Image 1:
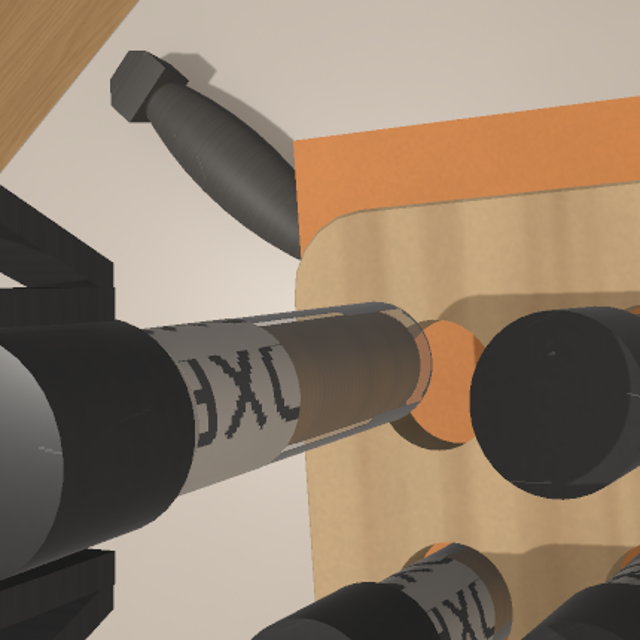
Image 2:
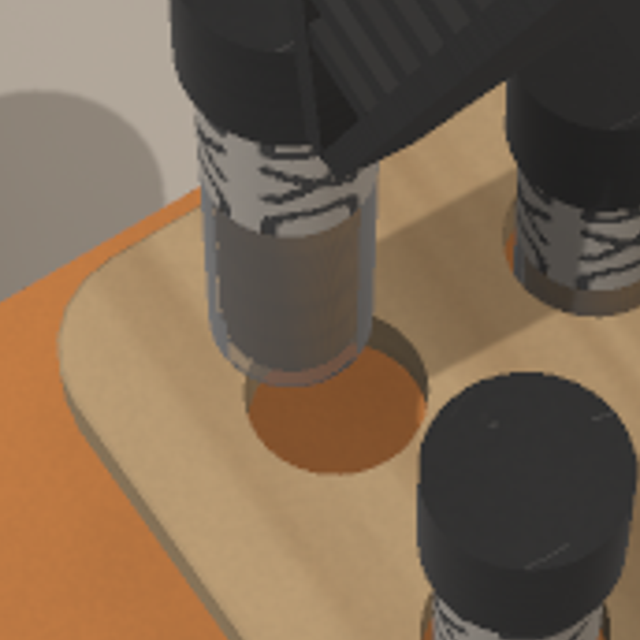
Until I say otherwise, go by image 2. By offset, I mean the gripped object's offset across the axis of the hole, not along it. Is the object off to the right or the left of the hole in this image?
The left

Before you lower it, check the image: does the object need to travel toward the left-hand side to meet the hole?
No

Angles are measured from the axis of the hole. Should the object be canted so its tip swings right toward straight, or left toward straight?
Right

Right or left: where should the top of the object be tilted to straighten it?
left

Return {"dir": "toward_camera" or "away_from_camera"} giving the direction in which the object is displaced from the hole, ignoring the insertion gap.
{"dir": "away_from_camera"}

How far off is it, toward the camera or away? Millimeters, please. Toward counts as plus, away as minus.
-2.1 mm

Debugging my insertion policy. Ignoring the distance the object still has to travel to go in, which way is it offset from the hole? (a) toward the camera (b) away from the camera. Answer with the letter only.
b

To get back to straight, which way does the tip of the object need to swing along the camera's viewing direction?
Toward the camera
